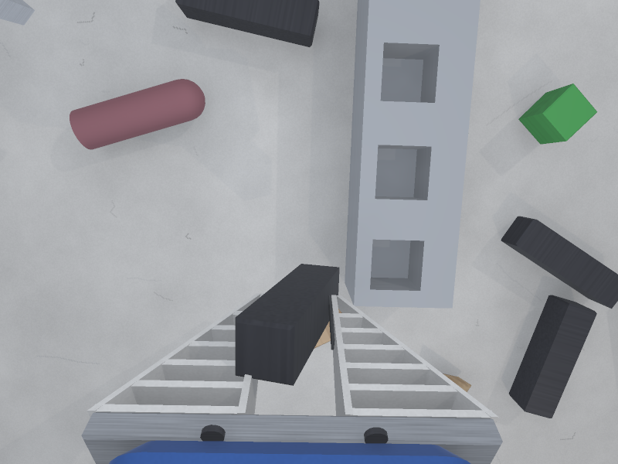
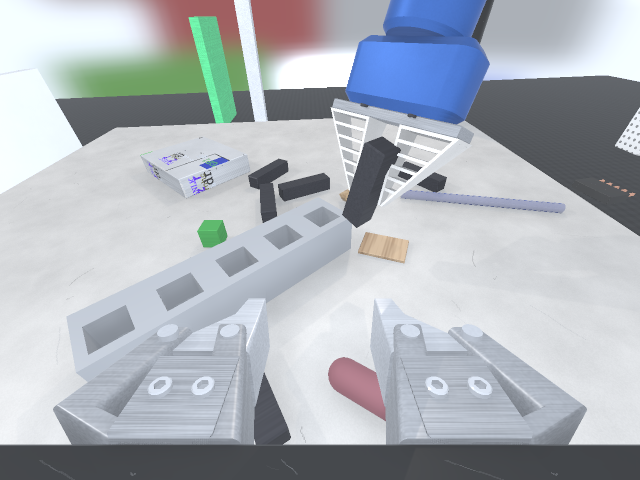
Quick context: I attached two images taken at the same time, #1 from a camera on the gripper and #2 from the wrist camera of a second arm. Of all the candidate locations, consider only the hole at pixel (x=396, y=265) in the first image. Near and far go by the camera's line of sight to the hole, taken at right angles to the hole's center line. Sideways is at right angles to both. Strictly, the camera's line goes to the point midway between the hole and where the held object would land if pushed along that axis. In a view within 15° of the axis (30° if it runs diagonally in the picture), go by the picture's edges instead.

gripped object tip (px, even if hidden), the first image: (320, 283)
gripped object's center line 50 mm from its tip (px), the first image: (277, 334)
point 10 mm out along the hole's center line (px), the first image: (403, 271)
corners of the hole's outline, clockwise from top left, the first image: (372, 239), (424, 240), (420, 290), (369, 289)
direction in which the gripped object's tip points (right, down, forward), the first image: [0.26, -0.15, 0.96]
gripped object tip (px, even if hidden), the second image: (356, 218)
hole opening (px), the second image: (321, 216)
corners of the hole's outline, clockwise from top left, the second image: (302, 216), (322, 206), (340, 216), (320, 227)
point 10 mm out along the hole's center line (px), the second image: (321, 206)
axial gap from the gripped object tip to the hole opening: 12 mm
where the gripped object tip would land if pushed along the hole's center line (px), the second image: (355, 231)
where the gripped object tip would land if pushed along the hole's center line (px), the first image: (318, 275)
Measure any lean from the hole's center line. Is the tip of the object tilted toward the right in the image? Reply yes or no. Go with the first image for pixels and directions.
yes
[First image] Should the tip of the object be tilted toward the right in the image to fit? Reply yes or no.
no
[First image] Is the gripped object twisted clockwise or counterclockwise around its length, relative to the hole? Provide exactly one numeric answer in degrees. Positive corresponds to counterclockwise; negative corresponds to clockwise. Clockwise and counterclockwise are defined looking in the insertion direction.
0.0
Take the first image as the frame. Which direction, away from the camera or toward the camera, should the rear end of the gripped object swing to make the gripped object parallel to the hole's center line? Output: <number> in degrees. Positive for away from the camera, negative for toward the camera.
8.3
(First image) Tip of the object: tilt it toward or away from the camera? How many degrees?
Toward, 8.3°
